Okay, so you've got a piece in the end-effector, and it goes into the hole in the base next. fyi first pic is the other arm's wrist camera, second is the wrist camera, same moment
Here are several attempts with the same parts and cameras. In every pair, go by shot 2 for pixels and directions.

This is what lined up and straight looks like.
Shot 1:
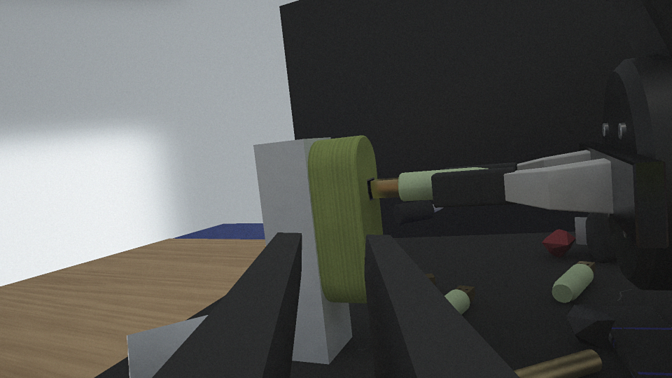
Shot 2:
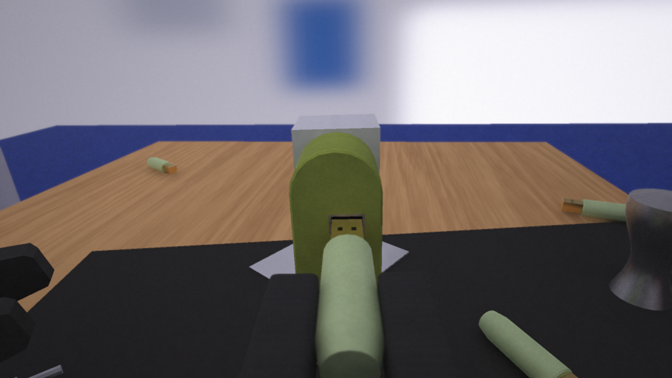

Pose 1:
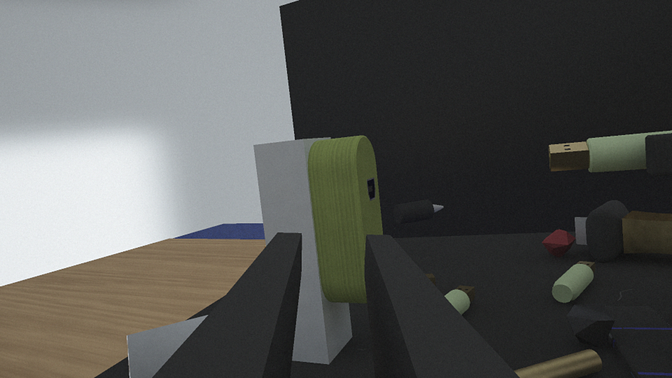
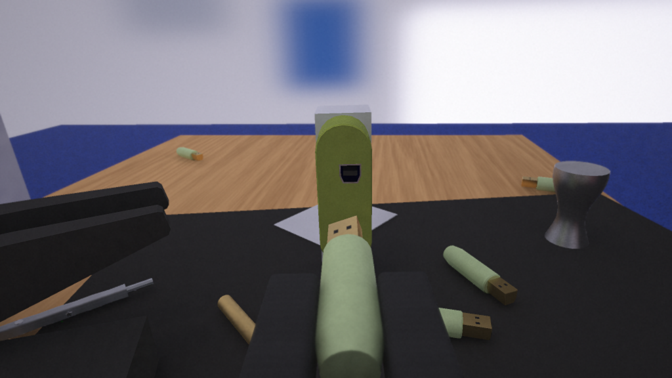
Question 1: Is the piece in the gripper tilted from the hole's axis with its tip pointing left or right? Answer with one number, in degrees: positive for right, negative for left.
0
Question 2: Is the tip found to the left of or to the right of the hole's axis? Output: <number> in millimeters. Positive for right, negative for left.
-2
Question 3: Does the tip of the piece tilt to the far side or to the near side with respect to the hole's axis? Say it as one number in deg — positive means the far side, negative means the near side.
0
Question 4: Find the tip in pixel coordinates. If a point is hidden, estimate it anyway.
(347, 231)
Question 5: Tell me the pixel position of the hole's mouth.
(350, 173)
